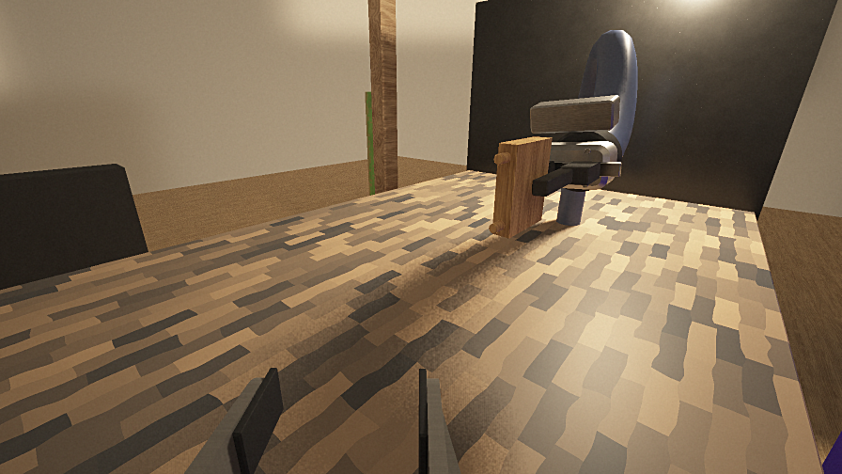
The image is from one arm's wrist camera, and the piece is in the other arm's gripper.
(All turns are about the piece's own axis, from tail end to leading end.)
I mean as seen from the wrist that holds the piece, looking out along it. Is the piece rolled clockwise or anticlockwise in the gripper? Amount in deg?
anticlockwise, 5°

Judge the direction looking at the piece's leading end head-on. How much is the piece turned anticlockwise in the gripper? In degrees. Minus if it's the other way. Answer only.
-5
